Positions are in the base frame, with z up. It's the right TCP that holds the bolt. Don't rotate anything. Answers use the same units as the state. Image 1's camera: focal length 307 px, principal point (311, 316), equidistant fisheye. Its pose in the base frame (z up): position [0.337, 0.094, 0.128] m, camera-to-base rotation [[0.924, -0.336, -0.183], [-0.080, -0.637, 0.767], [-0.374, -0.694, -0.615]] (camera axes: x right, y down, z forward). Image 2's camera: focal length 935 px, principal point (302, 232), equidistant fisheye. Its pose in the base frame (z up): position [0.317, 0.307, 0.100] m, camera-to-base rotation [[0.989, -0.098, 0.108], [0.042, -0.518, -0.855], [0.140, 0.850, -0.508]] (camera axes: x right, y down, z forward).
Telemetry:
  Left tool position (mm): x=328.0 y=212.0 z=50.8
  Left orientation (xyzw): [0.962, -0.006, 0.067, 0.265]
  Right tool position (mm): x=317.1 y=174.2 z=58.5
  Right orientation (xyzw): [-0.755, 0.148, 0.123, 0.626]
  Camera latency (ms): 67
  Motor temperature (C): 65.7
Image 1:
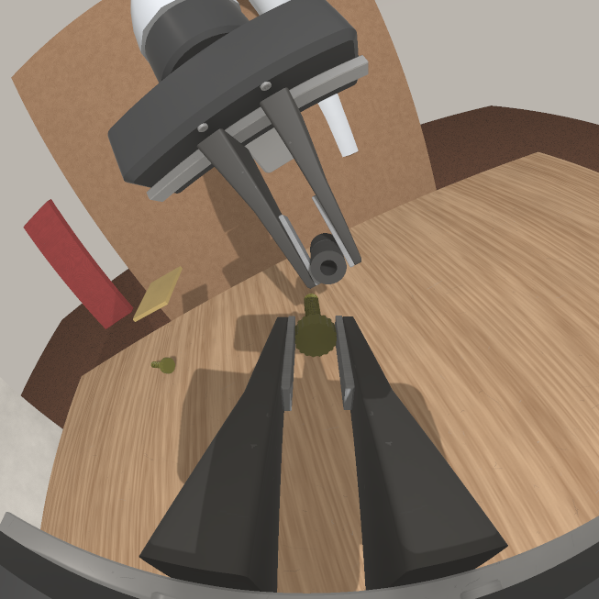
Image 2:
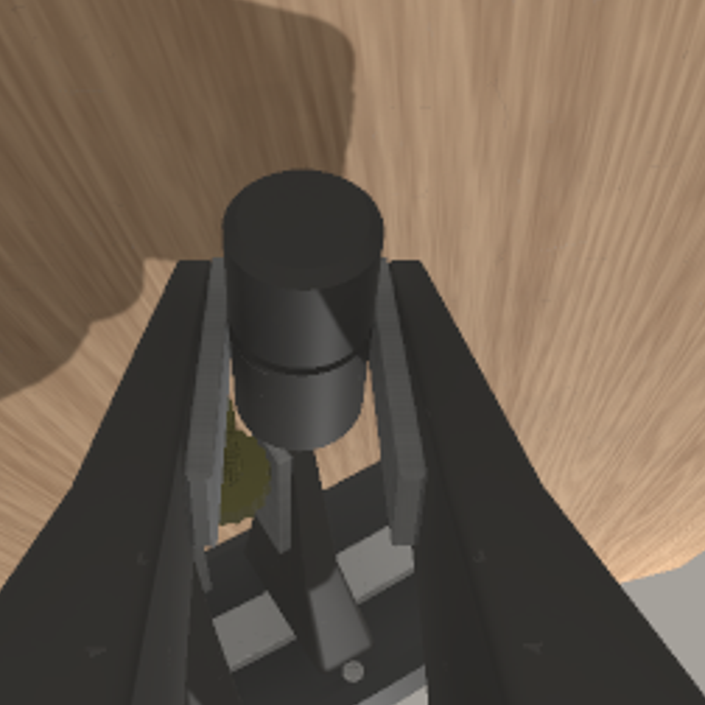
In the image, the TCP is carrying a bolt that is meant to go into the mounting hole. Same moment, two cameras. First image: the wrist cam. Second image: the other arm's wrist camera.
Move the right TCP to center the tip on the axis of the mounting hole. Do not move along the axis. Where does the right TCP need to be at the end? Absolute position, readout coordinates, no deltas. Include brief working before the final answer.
Now at x=317.1 y=174.2 z=58.5
Move by x=10.5 y=1.1 z=5.8
x: 317.1 + 10.5 = 327.6
y: 174.2 + 1.1 = 175.3
z: 58.5 + 5.8 = 64.3
=> x=327.6 y=175.3 z=64.3
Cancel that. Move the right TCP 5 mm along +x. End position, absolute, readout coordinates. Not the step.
x=322.1 y=174.2 z=58.5
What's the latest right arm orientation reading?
[-0.755, 0.148, 0.123, 0.626]
